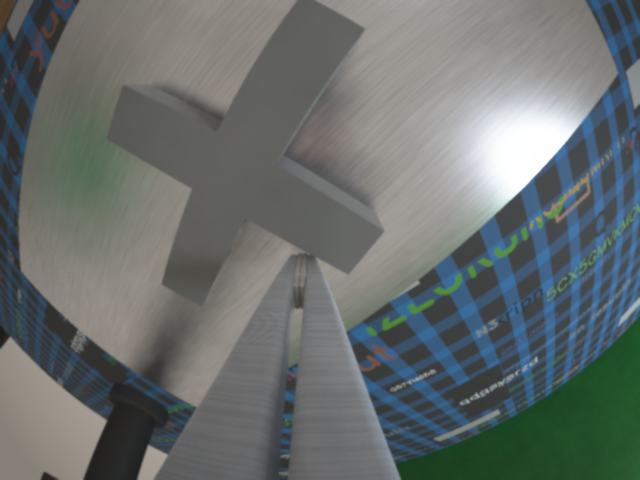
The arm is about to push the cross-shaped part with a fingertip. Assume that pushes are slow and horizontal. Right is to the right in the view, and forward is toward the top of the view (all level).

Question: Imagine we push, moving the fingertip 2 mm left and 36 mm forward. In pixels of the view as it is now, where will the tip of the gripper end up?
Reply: (295, 194)

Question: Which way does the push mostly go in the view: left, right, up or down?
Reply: up

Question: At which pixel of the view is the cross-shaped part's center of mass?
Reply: (238, 170)

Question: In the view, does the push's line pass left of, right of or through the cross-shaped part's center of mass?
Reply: Right of it

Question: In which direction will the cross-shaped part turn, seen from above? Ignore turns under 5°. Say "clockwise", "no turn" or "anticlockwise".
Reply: anticlockwise

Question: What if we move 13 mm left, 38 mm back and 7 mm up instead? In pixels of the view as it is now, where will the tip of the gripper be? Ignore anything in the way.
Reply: (282, 327)
